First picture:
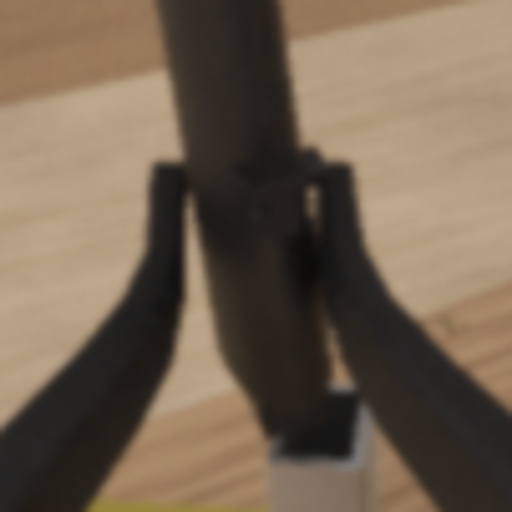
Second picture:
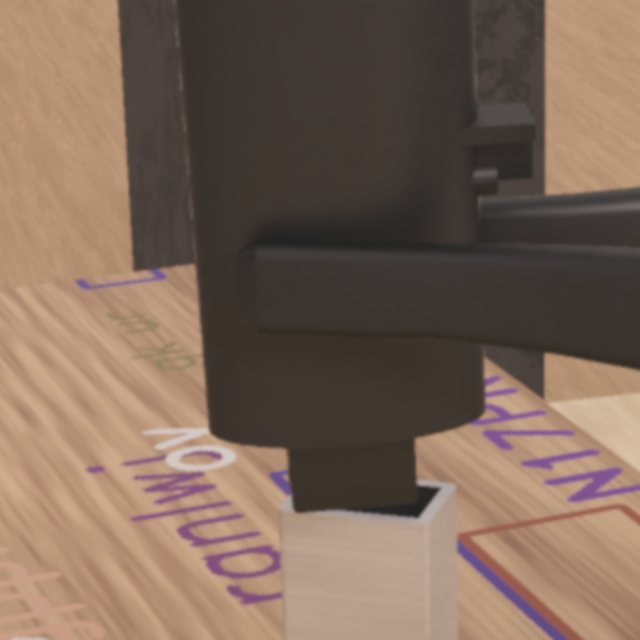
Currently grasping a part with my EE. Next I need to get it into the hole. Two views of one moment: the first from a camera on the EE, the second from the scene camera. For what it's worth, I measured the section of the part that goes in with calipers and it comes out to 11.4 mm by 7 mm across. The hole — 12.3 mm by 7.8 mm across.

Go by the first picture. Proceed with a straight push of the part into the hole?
Not yet. Swing the part's tail end 5° to the right, pivoting on its bottom. Twist it 23° clockwise, as seen from its tail end. Move the part 4 mm to the right and 1 mm toward the viewer. Then guide it straight in.

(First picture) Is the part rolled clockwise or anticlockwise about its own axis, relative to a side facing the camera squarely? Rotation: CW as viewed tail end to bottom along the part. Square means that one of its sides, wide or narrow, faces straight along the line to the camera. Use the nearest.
anticlockwise

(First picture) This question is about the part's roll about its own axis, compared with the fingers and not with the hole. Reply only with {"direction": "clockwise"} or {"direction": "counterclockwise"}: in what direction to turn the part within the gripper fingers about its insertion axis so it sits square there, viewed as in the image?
{"direction": "clockwise"}

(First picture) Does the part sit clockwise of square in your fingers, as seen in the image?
No

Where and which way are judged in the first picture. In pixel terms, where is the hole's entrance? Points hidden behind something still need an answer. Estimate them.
(322, 423)

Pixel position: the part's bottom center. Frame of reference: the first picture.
(282, 404)

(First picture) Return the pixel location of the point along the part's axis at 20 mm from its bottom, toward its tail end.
(256, 245)

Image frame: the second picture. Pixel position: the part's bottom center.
(352, 492)

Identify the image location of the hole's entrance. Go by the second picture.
(368, 496)

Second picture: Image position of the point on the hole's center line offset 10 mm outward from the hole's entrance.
(365, 397)

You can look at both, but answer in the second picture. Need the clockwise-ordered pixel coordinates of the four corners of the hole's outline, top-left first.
(320, 475), (442, 487), (418, 518), (292, 505)

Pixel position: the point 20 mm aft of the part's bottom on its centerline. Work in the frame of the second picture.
(341, 294)

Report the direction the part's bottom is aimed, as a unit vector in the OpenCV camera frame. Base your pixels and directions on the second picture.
[0.00, 0.90, 0.44]

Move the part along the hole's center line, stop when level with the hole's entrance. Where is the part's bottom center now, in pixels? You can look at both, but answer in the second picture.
(353, 513)

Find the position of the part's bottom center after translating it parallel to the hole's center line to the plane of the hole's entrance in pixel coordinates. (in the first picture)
(283, 420)
